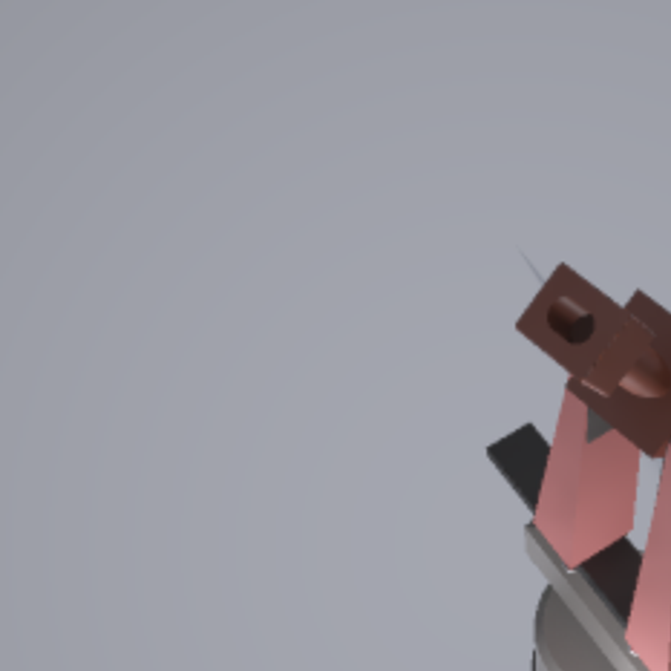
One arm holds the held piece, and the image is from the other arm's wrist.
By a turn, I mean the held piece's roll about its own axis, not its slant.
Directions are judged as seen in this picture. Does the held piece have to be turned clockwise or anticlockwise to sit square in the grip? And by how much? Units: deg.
8° clockwise

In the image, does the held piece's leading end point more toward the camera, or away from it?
toward
